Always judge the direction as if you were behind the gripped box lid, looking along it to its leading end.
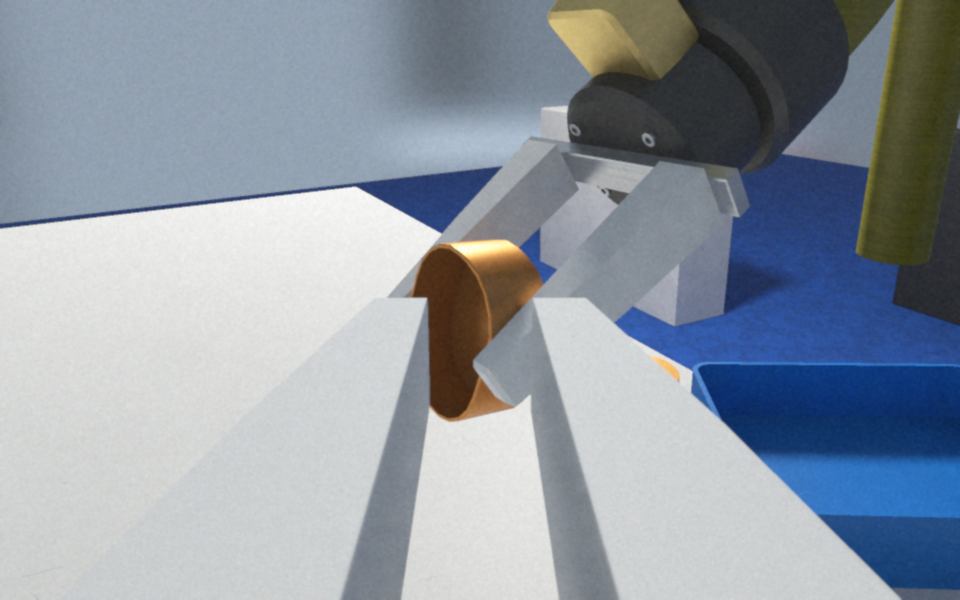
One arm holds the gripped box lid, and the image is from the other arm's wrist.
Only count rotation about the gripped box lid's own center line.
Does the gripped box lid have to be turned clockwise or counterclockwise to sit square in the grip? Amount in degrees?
Clockwise, 18°
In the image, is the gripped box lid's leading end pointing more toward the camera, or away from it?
Toward
